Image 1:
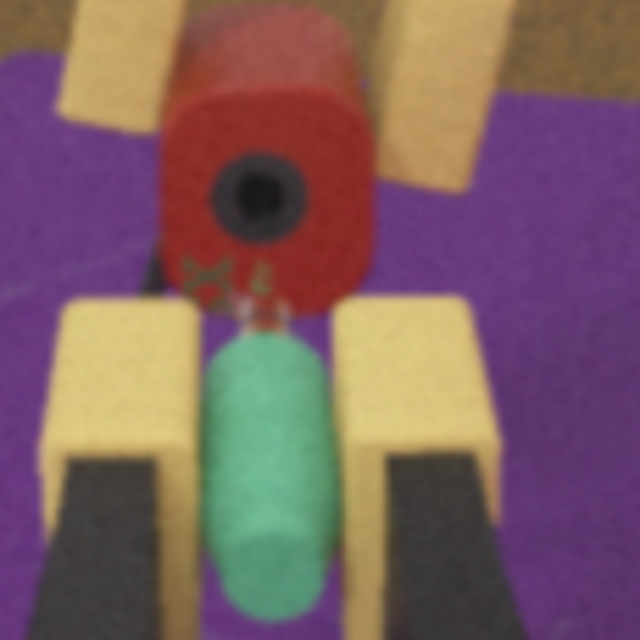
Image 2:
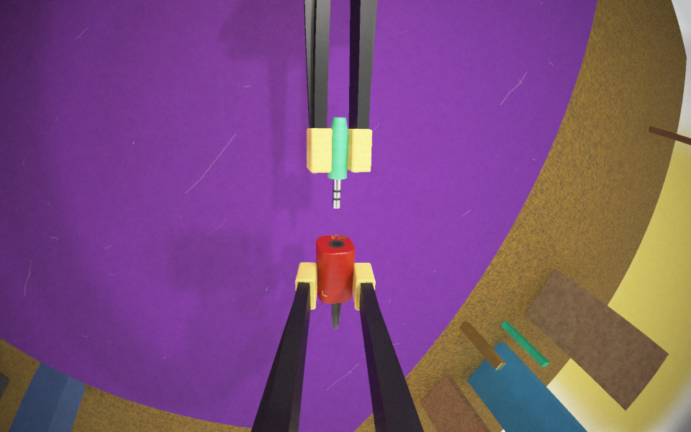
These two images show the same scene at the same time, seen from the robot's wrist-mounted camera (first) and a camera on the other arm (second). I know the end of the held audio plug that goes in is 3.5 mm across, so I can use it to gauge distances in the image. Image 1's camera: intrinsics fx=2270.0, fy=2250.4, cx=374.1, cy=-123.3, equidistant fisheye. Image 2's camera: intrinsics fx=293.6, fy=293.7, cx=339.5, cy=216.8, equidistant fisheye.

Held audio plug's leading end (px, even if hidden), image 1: [263, 313]
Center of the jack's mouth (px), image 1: [259, 198]
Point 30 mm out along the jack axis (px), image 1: [264, 347]
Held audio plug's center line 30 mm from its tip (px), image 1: [270, 503]
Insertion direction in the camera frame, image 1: [-0.06, -0.17, 0.98]
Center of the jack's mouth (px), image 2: [336, 243]
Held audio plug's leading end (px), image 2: [336, 208]
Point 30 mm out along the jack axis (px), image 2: [339, 178]
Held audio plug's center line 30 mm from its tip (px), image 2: [338, 139]
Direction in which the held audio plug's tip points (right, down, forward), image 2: [-0.04, 0.93, 0.37]
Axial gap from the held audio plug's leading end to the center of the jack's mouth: 15.8 mm
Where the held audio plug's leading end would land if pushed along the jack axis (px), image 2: [334, 240]
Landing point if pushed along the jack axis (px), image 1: [261, 238]
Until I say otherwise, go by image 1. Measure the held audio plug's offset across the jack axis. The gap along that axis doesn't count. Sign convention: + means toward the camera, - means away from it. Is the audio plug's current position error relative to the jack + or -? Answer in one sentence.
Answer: The error is -.
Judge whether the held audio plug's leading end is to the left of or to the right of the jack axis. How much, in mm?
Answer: 0.0 mm
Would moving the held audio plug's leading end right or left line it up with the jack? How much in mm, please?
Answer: 0.0 mm
